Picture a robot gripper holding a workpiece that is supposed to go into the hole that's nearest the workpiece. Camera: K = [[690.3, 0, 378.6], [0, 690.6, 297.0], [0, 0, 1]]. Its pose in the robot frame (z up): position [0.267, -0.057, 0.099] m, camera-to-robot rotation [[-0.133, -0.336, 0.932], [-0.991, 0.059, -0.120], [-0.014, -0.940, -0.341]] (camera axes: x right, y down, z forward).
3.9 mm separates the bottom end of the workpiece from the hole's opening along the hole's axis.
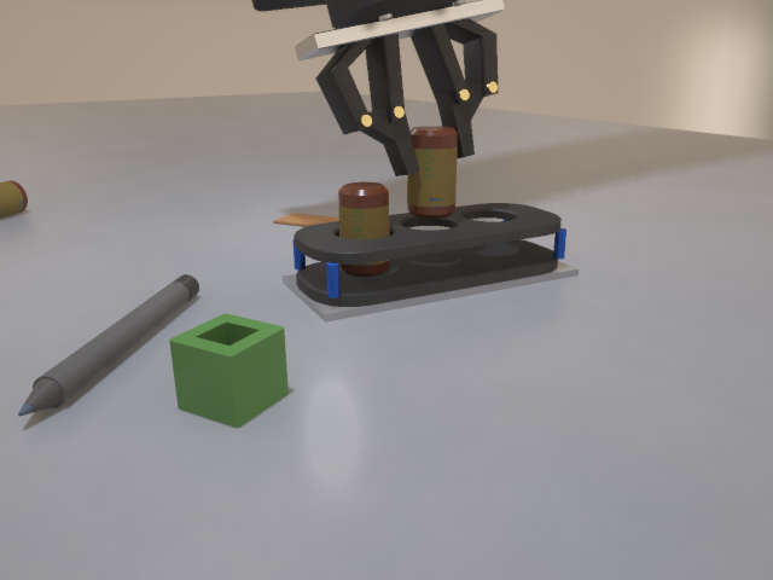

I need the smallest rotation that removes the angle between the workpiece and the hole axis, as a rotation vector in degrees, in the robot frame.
[0, 0, 0]
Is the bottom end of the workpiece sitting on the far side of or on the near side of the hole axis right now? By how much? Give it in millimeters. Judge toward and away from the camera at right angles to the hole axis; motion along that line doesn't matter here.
Can't tell exactly from this view: somewhere between 6.0 mm to the near side and 4.0 mm to the far side. A closer look or another angle would help.
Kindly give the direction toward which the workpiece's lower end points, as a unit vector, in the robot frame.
[0.00, 0.01, -1.00]
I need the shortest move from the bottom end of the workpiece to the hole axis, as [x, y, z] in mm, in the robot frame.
[0.9, 0.3, 0.0]
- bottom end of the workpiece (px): (431, 214)
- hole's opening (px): (429, 222)
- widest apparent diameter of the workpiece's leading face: 39 px
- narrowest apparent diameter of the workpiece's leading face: 9 px
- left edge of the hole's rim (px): (401, 222)
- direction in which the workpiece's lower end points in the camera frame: [0.01, 0.94, 0.34]
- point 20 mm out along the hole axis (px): (430, 177)
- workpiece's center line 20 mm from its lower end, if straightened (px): (431, 168)
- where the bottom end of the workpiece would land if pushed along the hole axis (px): (431, 223)
